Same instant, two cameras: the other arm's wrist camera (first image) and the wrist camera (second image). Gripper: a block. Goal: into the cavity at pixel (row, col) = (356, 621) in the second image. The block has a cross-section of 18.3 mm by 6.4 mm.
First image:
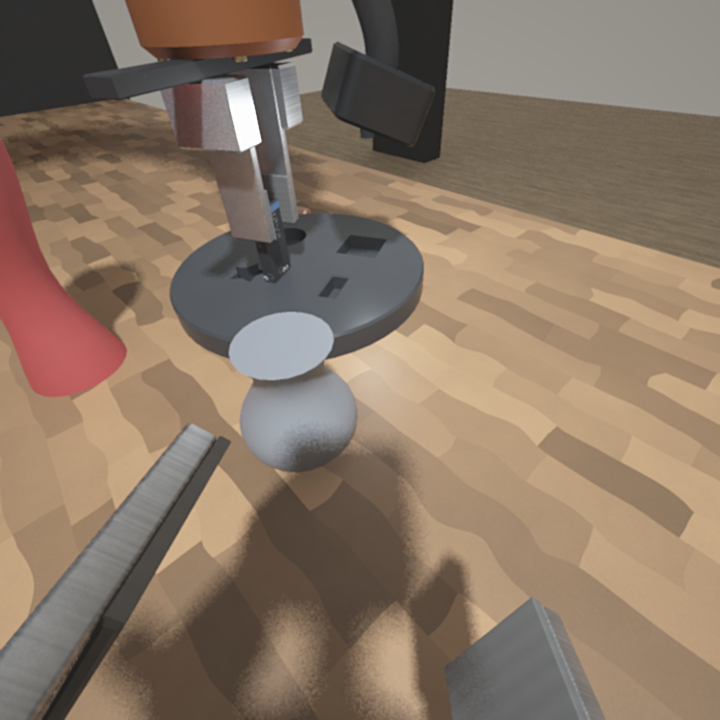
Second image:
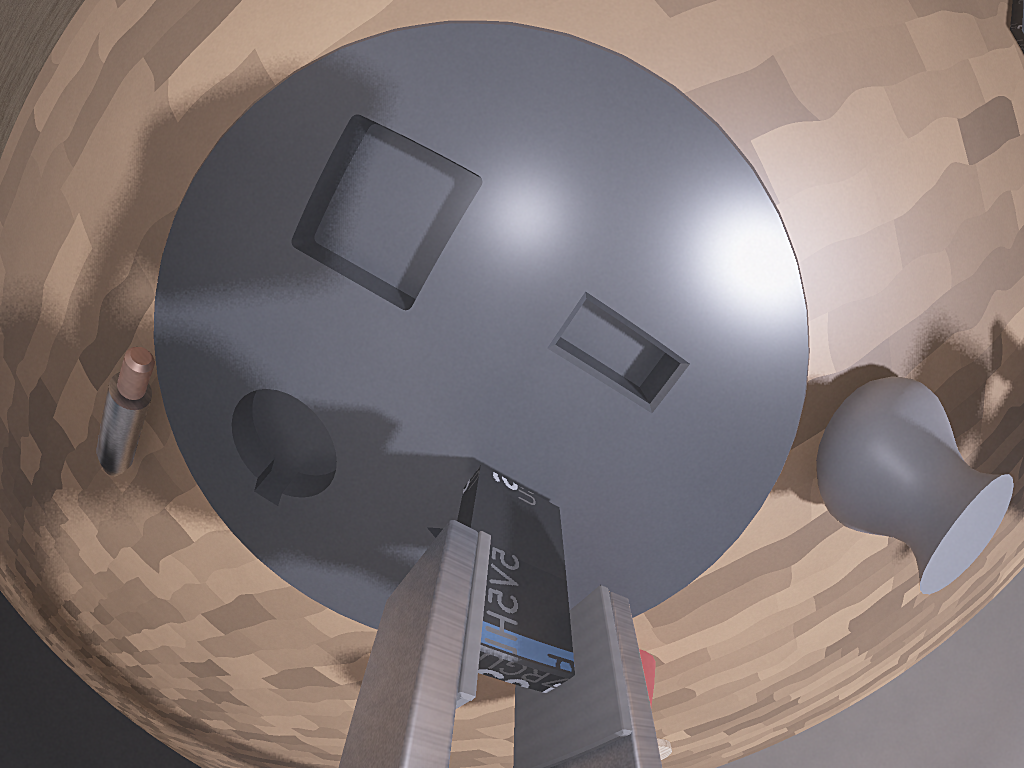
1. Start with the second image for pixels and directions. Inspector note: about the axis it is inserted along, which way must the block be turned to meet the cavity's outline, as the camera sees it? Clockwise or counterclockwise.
counterclockwise
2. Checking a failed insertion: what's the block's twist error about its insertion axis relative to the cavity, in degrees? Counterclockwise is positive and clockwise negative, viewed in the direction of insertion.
-2°
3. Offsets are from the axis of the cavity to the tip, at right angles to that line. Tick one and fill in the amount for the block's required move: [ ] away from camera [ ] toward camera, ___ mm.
Toward camera, 24 mm
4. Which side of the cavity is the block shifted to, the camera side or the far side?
The far side, 24 mm.
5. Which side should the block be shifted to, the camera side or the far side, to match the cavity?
The camera side, 24 mm.
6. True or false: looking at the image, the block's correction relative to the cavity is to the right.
True
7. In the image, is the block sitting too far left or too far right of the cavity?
Left
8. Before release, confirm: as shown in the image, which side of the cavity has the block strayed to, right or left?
Left
